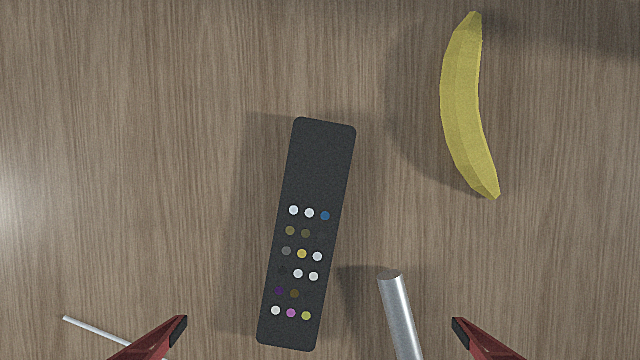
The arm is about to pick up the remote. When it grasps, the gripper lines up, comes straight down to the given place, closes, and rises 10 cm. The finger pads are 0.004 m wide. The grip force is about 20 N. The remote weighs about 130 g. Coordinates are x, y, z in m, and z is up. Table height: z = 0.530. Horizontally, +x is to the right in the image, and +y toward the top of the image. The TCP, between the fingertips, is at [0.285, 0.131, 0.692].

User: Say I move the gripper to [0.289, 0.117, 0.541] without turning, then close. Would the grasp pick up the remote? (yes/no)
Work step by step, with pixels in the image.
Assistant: Open fingertips: [261, 245] and [391, 246]
Their height above the table: 0.011 m
Way in: clear.
The fingers overlap it by 0.008 m from their tips.
Width at the pads: 0.047 m
Once gripped, the pads press on it about 5° from head-on.
Weight: about 130 g
Center of mass: [305, 235], 0.008 m horizontally from the middle of where it's gripped
The pads can hold that.
Answer: yes
